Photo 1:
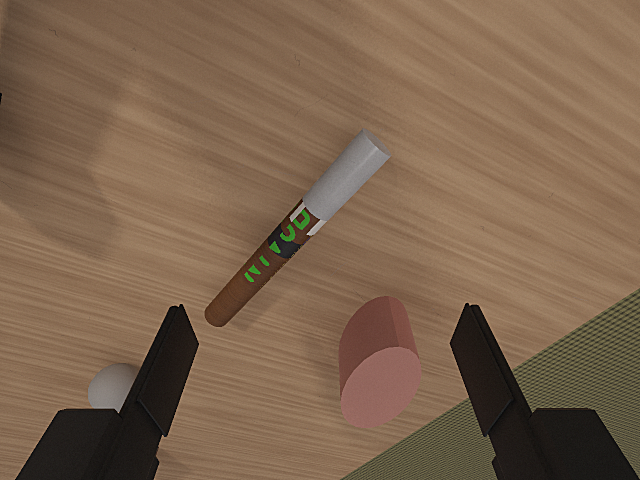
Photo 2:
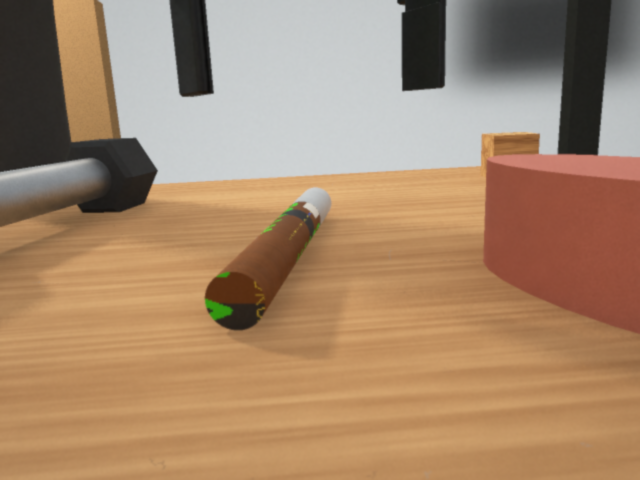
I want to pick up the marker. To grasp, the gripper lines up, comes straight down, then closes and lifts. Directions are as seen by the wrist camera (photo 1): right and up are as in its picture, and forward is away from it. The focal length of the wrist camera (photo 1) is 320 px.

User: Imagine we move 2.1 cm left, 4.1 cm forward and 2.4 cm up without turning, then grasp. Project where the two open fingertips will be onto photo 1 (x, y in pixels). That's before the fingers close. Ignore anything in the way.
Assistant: (181, 256) and (378, 254)

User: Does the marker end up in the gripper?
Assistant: No
